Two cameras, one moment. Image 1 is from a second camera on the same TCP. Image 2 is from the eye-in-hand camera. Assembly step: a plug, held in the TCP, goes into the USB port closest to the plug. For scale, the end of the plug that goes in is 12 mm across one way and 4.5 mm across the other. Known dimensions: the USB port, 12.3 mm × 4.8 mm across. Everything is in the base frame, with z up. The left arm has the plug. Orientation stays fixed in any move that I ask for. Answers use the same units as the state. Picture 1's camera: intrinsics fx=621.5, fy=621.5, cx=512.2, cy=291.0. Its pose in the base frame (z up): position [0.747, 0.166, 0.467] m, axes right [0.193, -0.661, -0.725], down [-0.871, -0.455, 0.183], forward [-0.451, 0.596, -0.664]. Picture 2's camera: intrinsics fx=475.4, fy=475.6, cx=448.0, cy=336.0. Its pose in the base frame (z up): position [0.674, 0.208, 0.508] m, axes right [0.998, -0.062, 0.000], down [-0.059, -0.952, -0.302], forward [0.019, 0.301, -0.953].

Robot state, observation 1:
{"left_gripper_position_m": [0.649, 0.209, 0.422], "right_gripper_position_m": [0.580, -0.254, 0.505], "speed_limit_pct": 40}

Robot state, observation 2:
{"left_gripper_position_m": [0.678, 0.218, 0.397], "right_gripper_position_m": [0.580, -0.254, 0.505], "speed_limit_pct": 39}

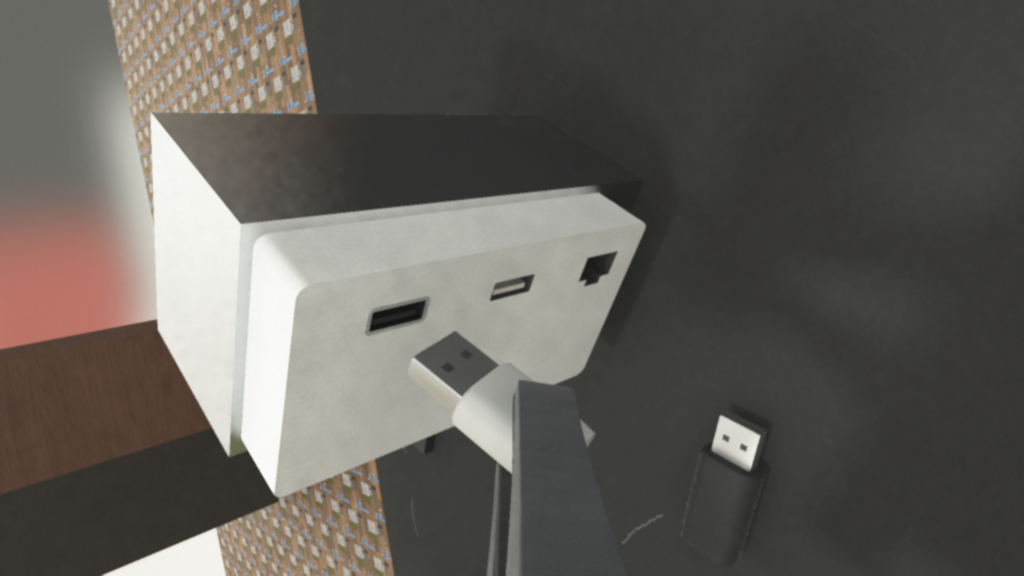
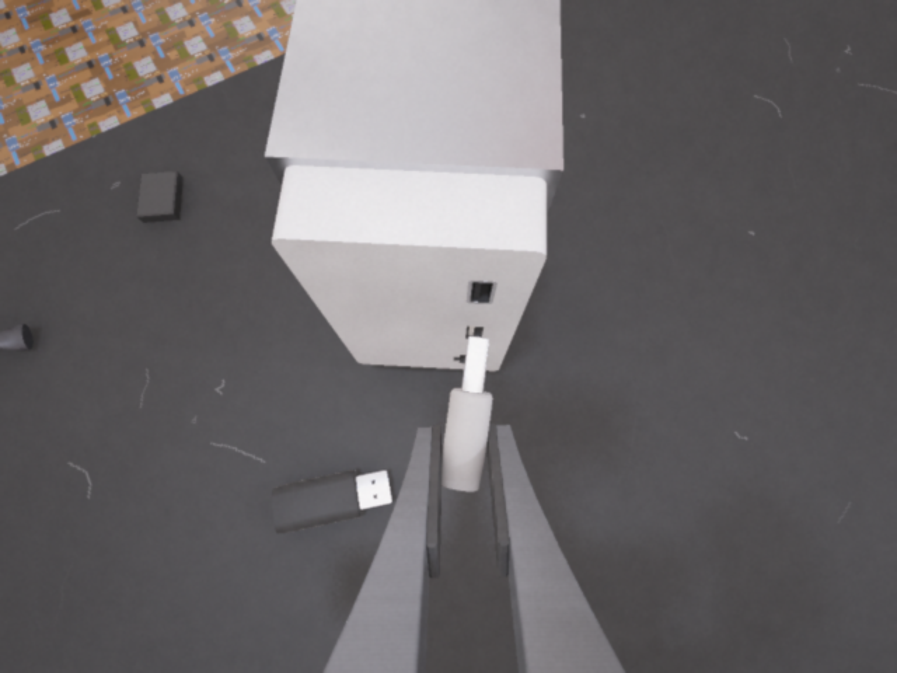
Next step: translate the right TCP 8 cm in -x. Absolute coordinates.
[0.500, -0.254, 0.505]

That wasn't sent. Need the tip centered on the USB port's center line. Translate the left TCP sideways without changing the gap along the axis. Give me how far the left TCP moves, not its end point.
[0.000, 0.000, 0.000]
